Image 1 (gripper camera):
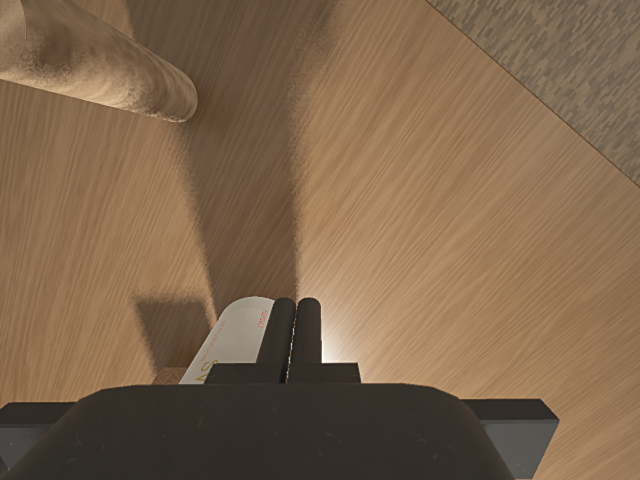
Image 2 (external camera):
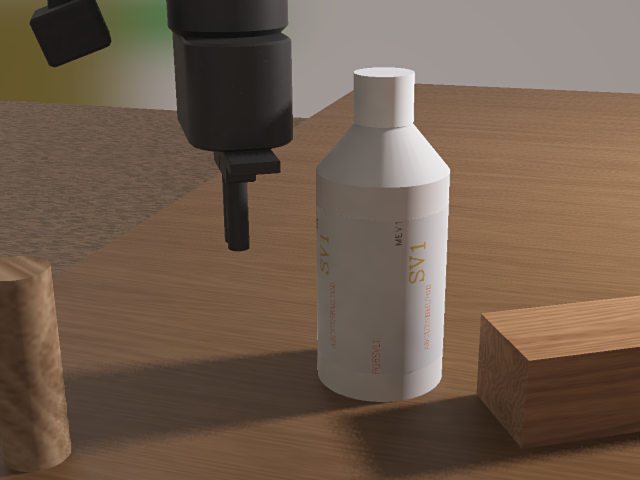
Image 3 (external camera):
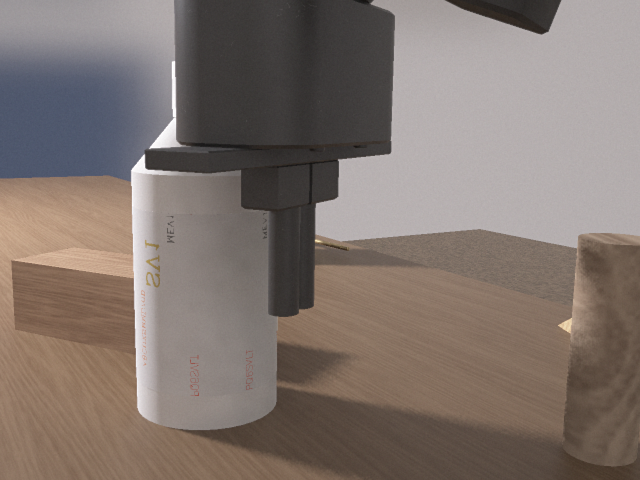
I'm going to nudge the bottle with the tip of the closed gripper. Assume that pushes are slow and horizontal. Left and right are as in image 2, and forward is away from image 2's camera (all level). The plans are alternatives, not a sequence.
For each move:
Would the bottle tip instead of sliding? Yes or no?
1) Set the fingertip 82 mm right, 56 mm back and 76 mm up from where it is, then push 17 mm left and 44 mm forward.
Yes
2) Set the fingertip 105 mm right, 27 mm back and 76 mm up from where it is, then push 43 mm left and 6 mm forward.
Yes
